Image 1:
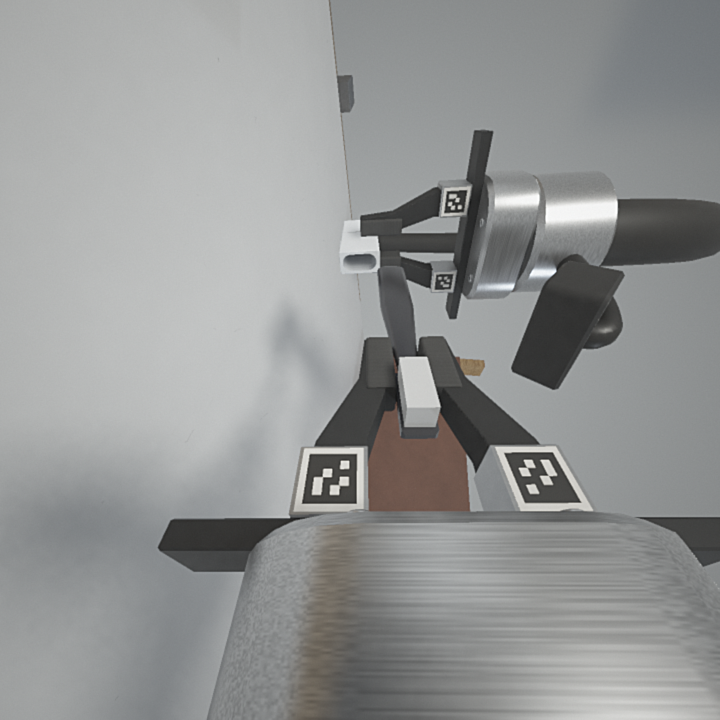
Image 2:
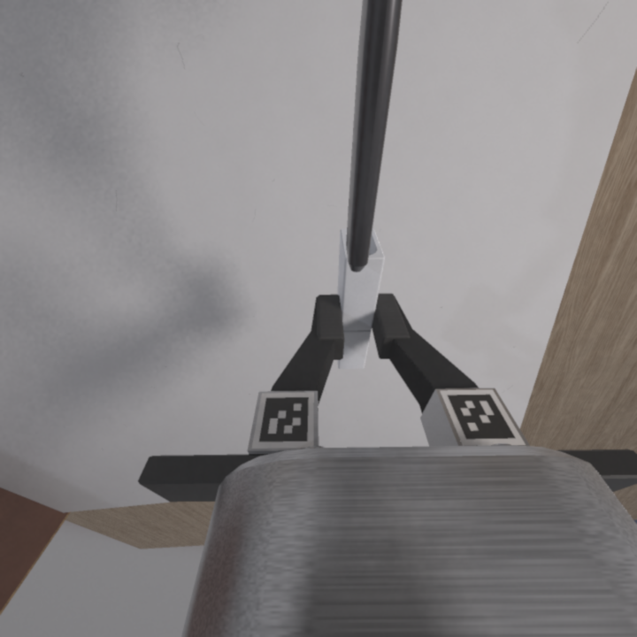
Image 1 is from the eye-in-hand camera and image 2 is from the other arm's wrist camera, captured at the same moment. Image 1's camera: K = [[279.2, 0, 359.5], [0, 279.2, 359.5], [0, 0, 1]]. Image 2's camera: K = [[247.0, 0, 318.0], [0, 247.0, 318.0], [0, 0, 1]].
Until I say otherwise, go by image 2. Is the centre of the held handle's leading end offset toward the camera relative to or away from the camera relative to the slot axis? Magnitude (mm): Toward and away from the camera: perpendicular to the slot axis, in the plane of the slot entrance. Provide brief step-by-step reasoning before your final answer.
Image 2: leading end at [355, 263], slot at [360, 241]
Image 1: leading end at [389, 268], slot at [359, 262]
Let g be the gap along the axis, d the offset away from image 2's camera, and s the offset to the right in image 2
s ≈ -1.1 mm
In image 2 it looks -6.8 mm out along the axis: 0.89 g + 0.45 d = -6.8
In image 1 it looks 18.6 mm across the axis (right is positive): -1.0 d + 0.09 s = 18.6
Solving: g = 1.8 mm, d = -18.7 mm
=> toward, 18.7 mm
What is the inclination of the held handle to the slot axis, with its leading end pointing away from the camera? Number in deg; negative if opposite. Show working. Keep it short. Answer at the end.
If it were straight, the held handle would be seen about 59° from end-on
It's seen about 59° from end-on
Its rear end leans 59 - 59 = 0°
=> 0
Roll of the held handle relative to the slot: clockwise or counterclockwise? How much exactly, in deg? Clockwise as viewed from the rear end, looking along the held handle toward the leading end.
clockwise, 2°
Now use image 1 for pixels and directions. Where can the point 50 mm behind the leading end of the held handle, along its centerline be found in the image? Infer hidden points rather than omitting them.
[397, 312]
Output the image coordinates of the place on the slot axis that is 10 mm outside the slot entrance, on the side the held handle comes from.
[359, 269]
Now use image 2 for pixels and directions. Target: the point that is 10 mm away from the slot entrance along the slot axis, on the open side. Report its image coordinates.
[363, 215]
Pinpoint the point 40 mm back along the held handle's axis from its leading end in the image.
[371, 95]
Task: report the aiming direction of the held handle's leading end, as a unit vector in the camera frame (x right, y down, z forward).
[0.02, 0.72, 0.70]
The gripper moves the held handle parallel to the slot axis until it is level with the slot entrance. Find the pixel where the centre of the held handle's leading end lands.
[354, 268]
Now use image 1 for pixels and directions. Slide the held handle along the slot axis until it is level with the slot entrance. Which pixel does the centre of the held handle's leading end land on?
[389, 267]
